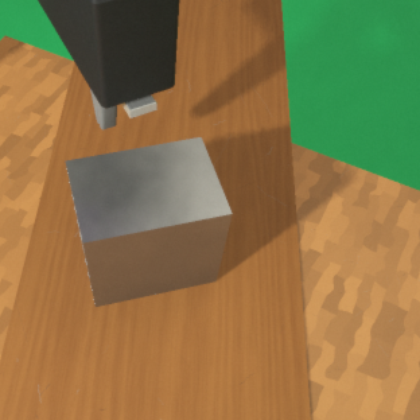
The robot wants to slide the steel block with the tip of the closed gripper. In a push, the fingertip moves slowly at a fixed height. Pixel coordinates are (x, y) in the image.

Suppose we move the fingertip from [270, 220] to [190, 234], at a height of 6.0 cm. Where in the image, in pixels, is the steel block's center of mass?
[146, 225]

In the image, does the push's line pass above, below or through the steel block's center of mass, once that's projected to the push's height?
Below it

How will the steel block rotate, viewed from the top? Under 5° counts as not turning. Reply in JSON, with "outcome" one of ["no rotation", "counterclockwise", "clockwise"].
{"outcome": "clockwise"}
